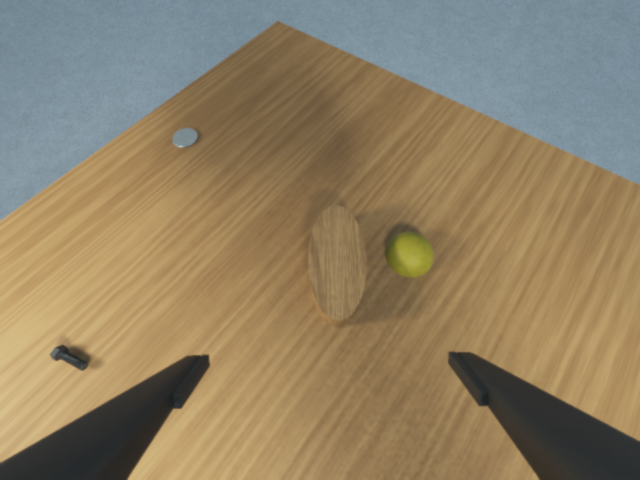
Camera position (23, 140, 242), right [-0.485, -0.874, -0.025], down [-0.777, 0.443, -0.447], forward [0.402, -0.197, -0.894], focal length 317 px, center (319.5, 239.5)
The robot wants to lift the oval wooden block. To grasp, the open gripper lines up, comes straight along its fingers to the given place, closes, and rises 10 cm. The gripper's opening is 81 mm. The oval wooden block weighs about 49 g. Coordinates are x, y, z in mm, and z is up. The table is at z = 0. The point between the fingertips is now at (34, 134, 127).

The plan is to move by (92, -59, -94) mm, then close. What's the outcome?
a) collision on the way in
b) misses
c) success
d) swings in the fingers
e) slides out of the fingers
b

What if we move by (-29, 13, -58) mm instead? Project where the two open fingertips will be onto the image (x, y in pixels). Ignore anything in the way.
(247, 446) and (424, 444)

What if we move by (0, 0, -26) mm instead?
(230, 366) and (426, 364)
